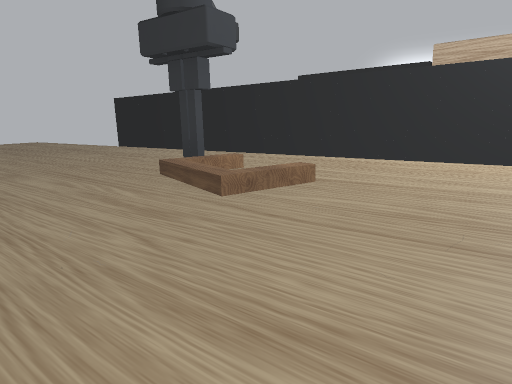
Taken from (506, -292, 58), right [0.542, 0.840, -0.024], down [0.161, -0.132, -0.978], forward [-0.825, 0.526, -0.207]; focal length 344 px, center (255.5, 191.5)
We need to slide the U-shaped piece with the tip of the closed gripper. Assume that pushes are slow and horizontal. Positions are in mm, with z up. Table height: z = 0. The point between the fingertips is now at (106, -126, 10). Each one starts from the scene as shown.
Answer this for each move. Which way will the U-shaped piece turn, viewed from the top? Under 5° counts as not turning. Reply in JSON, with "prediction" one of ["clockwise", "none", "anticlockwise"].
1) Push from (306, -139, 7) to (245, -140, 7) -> {"prediction": "none"}
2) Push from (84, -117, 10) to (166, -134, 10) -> {"prediction": "none"}
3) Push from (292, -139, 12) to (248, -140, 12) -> {"prediction": "none"}
